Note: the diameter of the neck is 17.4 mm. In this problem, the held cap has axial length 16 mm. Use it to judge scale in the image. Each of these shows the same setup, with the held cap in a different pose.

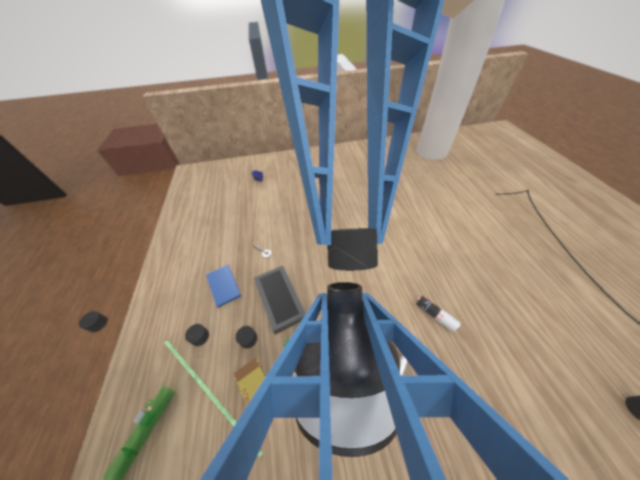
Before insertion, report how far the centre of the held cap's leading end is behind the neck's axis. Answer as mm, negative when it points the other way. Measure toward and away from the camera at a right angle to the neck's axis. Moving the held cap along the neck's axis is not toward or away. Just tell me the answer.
-10.5

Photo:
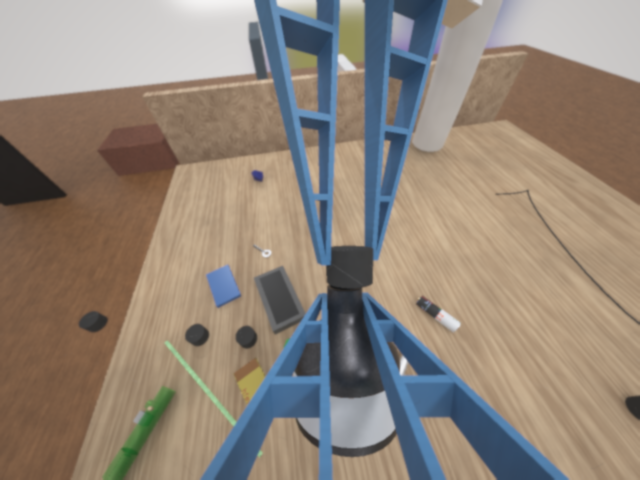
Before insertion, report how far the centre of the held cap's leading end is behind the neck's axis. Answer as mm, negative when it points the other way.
-4.0

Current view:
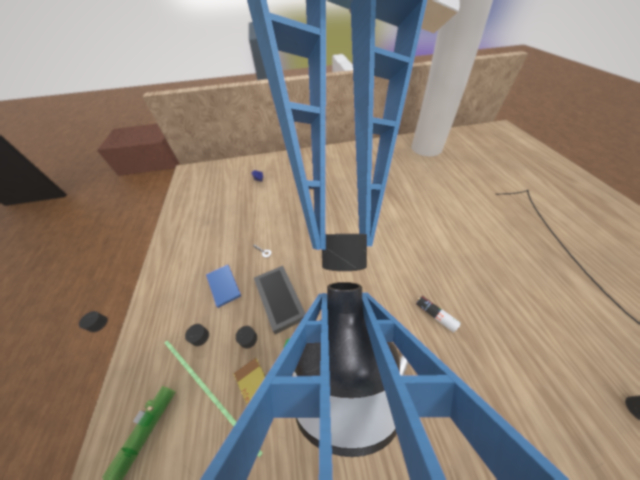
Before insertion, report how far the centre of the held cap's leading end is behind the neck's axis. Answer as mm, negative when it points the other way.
0.0

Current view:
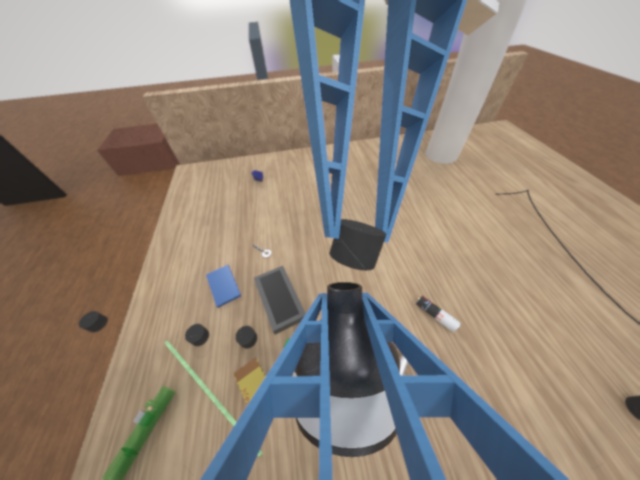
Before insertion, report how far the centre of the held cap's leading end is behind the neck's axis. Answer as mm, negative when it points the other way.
-6.0

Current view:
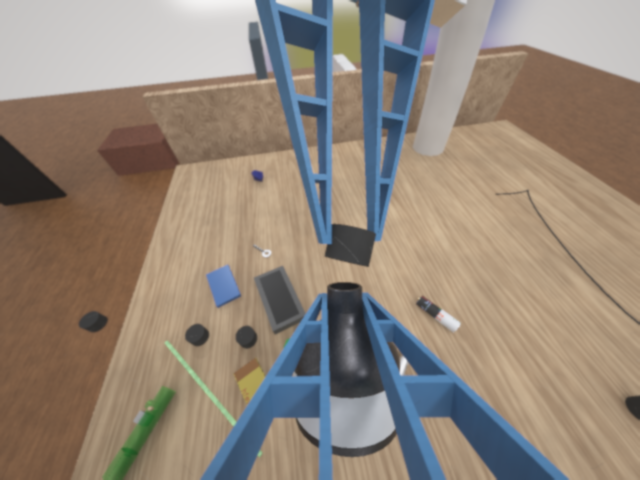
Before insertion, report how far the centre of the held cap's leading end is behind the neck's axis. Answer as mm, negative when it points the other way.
-1.8

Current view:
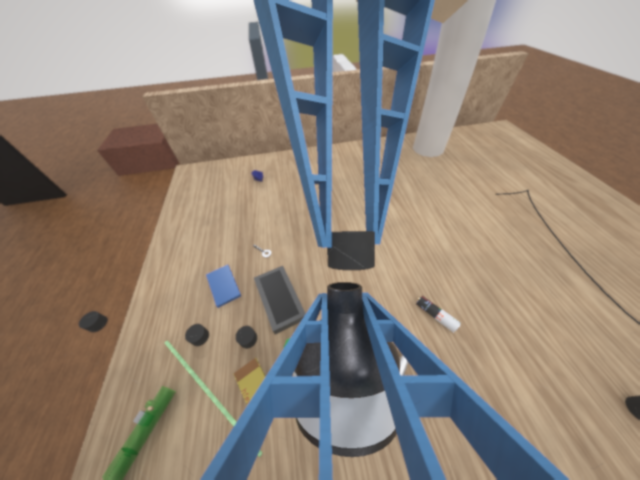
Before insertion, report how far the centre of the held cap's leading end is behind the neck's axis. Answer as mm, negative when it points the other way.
-4.9

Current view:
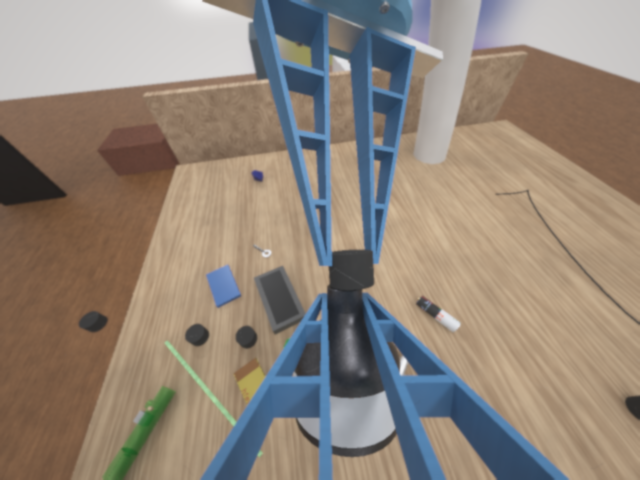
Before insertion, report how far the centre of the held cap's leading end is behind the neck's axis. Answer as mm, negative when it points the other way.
0.8

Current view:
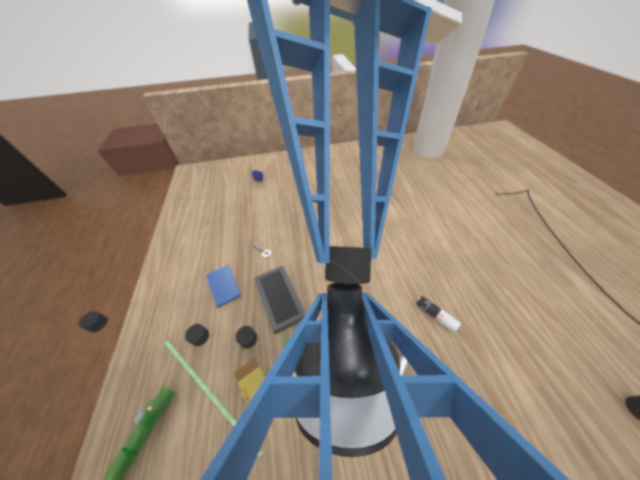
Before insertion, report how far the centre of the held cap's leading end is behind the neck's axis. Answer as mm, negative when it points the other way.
-1.3
